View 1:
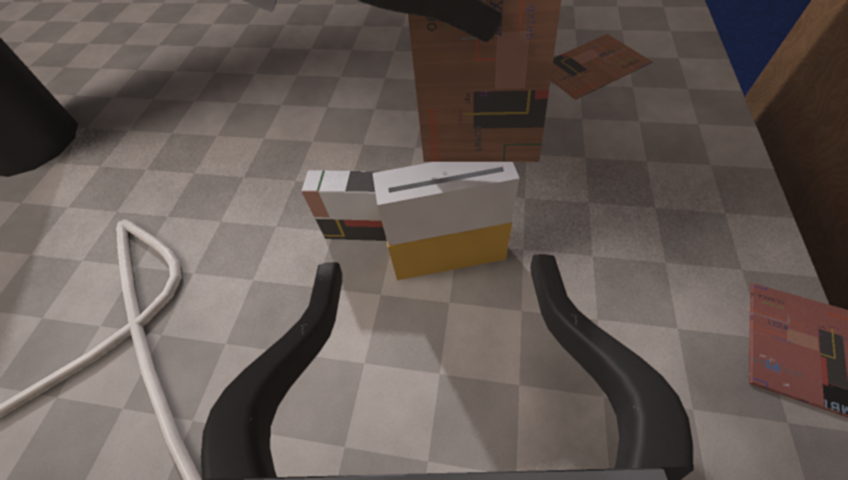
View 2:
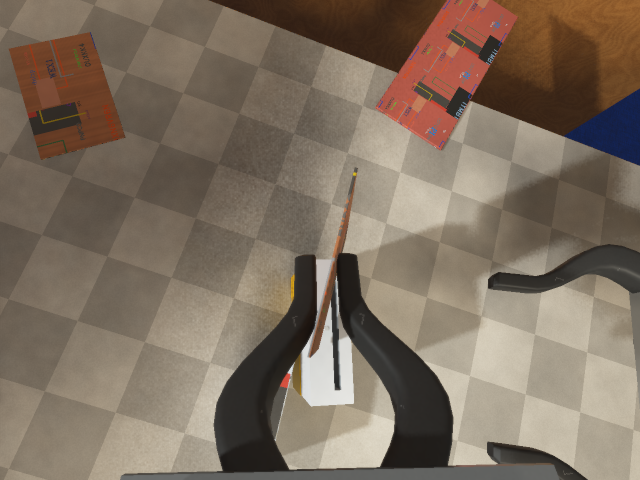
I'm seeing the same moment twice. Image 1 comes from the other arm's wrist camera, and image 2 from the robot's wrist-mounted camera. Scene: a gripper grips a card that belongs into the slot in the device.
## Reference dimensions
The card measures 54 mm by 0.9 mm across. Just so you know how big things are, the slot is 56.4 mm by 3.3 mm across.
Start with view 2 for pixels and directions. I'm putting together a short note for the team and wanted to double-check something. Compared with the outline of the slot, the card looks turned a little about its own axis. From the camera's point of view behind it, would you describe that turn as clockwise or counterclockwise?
Clockwise
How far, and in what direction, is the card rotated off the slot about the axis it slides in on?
16.3 degrees clockwise
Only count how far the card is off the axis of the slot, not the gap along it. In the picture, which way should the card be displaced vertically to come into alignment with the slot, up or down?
Down
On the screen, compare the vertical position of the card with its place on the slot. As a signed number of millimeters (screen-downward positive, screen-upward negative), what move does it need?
+16.8 mm
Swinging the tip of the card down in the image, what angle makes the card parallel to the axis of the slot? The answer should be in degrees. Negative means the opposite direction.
-0.7
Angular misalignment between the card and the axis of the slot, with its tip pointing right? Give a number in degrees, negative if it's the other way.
+10.9
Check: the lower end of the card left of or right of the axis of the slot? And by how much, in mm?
left, 2.7 mm
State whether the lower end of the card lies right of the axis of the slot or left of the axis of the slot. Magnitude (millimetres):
left, 2.7 mm
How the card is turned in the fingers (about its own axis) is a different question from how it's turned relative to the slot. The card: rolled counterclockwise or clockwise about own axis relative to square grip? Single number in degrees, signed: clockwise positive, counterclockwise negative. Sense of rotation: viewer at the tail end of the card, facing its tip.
+16.3
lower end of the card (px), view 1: (480, 161)
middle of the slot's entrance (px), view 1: (446, 179)
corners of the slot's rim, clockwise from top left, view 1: (388, 187), (502, 166), (504, 171), (388, 193)
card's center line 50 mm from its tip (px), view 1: (481, 53)
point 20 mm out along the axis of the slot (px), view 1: (445, 148)
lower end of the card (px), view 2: (331, 291)
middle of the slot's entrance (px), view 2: (335, 328)
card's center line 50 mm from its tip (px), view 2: (332, 276)
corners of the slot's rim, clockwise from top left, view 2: (329, 270), (336, 270), (341, 390), (334, 390)
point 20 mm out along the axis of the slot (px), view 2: (344, 327)
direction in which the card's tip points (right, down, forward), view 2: [0.04, 0.24, 0.97]
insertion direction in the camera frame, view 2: [-0.16, 0.23, 0.96]
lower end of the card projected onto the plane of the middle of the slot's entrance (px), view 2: (329, 292)
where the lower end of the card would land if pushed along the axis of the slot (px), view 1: (479, 169)
